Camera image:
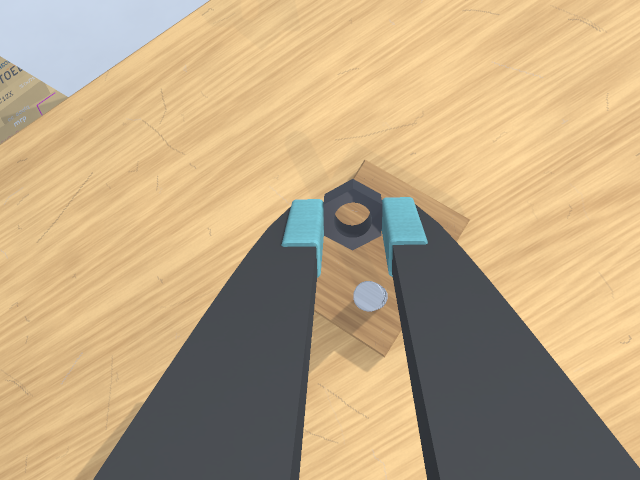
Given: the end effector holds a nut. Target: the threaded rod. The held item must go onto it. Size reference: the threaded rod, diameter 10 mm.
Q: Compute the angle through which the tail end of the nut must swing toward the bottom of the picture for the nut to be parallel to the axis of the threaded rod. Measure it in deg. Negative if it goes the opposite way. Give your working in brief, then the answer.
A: Leading end at (352, 208)
10 mm back along its center line: (352, 222)
If it were straight, that would be at (348, 202)
The difference has a component of 19.5 px toward the bottom of the picture
At about 3.64 px/mm, that's 19.5 / 3.64 = 5.4 mm
Its tail end leans asin(5.4 / 10) = 33° that way, so its leading end points toward the top of the picture
=> -33
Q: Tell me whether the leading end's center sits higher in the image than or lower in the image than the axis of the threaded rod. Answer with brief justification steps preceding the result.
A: Leading end at (352, 208), threaded rod at (368, 296)
Gap along the axis ≈ 18.4 mm
Pushed straight on, it lands at (358, 218)
Its miss has a component of 77.6 px toward the top of the picture
Scale that way ≈ 3.1 px/mm
Offset = 77.6 / 3.1 = 25.0 mm
=> higher
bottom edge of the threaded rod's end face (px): (368, 311)
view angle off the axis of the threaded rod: 4 degrees
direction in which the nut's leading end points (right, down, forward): [0.04, -0.44, 0.90]
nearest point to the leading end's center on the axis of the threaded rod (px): (363, 295)
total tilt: 33 degrees
